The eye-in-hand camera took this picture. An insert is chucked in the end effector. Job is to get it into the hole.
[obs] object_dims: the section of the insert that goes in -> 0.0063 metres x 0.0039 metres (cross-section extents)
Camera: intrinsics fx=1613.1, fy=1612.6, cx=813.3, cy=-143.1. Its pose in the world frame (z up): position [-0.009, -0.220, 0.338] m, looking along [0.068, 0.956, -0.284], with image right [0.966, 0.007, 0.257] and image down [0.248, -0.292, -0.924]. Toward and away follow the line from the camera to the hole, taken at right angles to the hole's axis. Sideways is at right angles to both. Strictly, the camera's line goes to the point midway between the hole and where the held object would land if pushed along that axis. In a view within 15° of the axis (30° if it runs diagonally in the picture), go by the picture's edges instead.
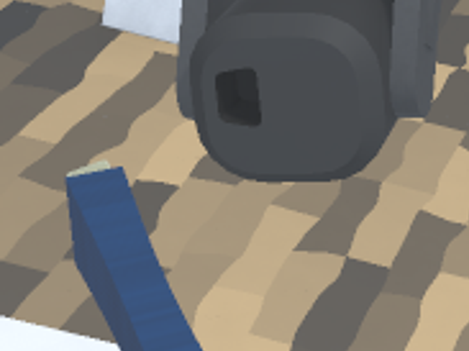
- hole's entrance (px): [237, 97]
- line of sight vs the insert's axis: 20.8 deg
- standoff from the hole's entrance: 24 mm
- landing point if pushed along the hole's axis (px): [182, 93]
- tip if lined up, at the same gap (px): [153, 197]
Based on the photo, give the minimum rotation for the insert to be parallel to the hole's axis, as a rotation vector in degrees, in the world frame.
[13, -1, -29]
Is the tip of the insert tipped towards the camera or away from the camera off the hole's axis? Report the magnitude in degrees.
away, 25.7 deg
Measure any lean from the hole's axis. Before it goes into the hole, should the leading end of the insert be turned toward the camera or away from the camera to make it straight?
toward
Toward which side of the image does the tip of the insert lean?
Left
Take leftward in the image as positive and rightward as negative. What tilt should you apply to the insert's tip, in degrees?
-19.4°
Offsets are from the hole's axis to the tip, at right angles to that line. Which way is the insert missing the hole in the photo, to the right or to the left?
It's missing it to the left.
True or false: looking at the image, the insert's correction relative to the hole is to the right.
True
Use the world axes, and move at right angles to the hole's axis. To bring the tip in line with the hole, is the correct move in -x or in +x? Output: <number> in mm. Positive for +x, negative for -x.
6
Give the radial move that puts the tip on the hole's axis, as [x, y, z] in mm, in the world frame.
[6.0, 0.0, 1.1]
